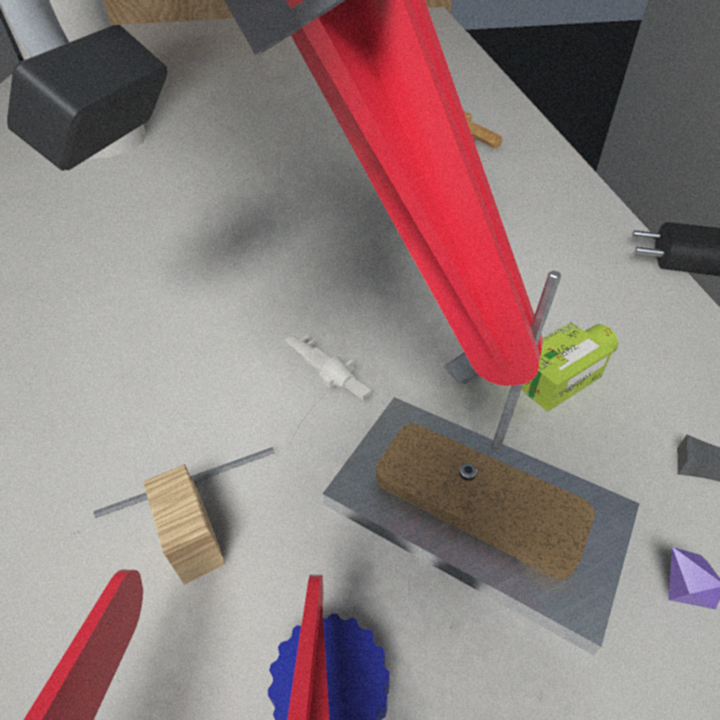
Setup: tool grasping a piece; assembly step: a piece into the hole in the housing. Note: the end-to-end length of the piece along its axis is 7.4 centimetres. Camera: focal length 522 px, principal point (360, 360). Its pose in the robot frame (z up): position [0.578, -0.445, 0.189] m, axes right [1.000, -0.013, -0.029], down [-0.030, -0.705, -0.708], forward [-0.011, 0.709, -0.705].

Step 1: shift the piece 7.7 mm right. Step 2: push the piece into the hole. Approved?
Not yet. That move goes the wrong way. Tilt the piece's back end 3° left, pivoting on its tip. Move the piece 7.7 mm left. Then push it straight in.
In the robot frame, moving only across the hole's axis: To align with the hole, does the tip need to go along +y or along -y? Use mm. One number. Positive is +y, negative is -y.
+2.3
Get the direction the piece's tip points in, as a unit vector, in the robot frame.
[-0.05, -0.01, -1.00]
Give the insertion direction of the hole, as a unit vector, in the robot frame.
[0.00, 0.00, -1.00]
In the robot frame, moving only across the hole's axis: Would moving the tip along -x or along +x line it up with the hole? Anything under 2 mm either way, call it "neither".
-x
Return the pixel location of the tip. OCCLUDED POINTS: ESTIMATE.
(495, 448)
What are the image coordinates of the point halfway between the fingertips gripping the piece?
(516, 373)
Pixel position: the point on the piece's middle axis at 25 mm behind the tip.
(511, 401)
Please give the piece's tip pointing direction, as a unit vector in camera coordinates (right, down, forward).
[-0.02, 0.72, 0.69]
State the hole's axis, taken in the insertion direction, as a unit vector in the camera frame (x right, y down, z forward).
[0.03, 0.71, 0.71]
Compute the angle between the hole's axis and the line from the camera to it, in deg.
34
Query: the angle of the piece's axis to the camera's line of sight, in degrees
39
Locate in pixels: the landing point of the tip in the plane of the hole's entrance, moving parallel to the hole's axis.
(488, 474)
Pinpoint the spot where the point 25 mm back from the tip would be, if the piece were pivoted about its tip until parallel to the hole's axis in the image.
(507, 402)
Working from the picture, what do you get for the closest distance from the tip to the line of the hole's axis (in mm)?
7.7
